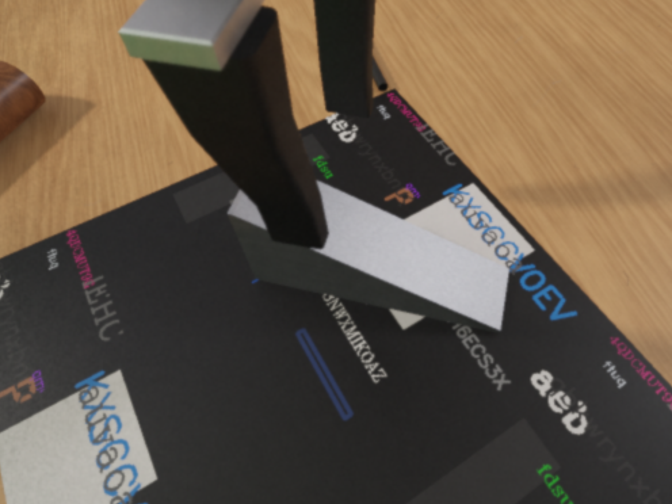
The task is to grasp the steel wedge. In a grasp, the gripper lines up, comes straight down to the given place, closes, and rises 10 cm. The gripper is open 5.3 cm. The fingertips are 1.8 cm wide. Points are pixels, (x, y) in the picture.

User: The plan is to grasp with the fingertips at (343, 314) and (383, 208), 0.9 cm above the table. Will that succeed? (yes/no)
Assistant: yes
